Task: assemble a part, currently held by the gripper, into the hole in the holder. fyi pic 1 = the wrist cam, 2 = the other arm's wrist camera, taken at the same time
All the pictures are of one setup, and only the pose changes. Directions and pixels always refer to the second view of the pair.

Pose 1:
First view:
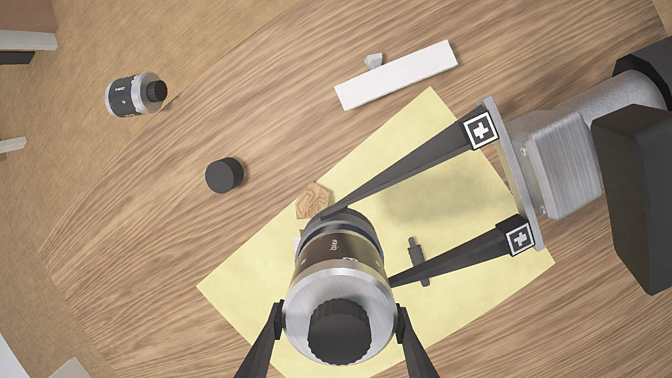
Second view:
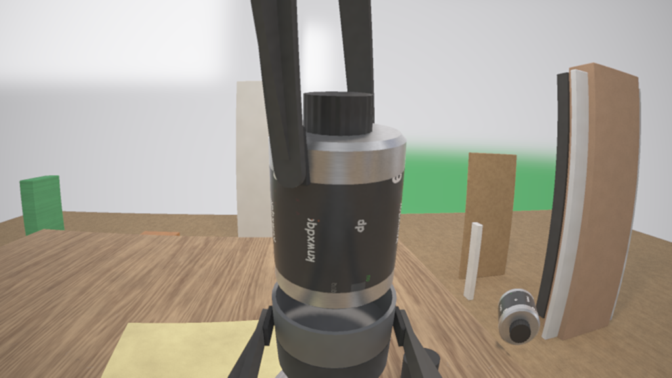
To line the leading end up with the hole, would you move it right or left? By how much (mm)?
0.0 mm
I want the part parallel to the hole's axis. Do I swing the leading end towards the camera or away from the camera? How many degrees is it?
0°
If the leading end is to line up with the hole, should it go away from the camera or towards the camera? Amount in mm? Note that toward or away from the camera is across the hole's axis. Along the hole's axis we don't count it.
0.0 mm
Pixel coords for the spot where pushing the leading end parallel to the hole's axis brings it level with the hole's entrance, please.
x=334, y=292

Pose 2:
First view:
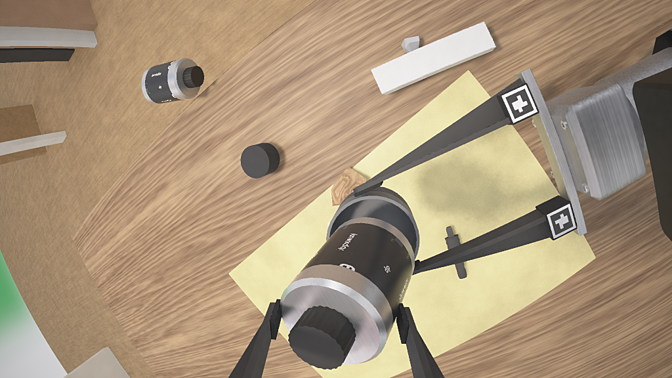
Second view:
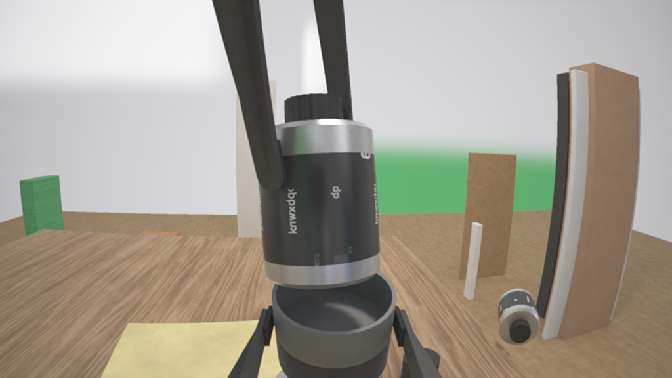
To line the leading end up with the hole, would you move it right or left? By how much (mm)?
right, 4.5 mm
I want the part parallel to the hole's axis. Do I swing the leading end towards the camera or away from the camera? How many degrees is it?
away, 19°
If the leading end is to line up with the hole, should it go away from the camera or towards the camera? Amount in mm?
towards, 2.2 mm
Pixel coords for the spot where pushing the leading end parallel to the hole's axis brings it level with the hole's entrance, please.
x=323, y=288
